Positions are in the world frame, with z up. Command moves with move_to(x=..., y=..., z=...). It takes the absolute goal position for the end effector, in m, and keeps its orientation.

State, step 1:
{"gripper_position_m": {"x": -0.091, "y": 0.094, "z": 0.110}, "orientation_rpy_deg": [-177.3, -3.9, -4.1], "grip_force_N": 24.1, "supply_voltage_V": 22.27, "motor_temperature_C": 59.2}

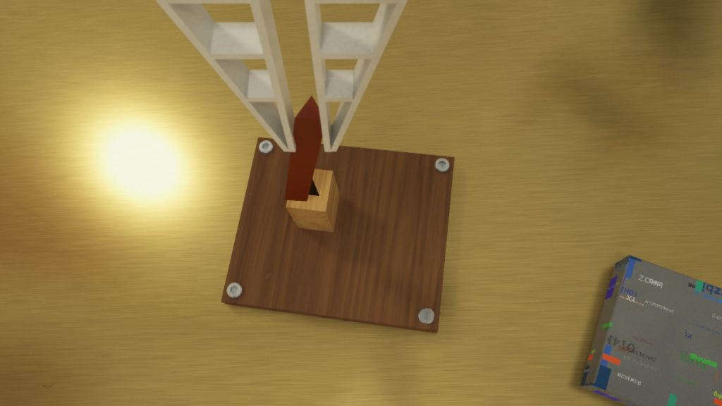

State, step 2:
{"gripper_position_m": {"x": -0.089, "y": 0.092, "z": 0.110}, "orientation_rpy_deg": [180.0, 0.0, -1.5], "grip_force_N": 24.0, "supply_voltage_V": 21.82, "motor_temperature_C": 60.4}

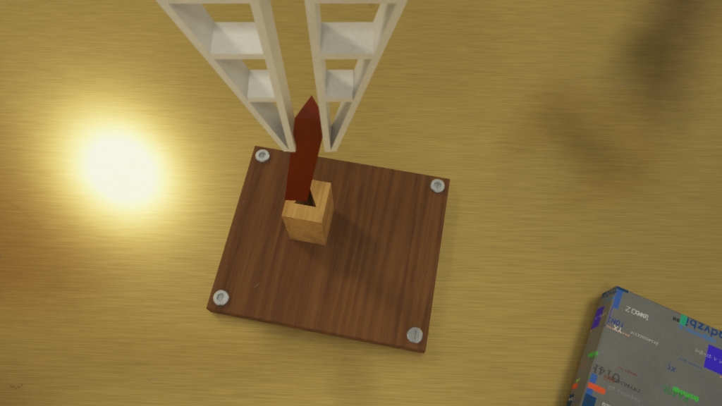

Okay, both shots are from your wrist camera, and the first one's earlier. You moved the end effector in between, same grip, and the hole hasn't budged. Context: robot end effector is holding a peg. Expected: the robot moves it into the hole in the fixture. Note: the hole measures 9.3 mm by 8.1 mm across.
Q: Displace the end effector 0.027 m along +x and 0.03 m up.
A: move_to(x=-0.062, y=0.092, z=0.140)

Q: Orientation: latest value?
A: [180.0, 0.0, -1.5]

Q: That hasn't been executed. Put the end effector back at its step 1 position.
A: move_to(x=-0.091, y=0.094, z=0.110)
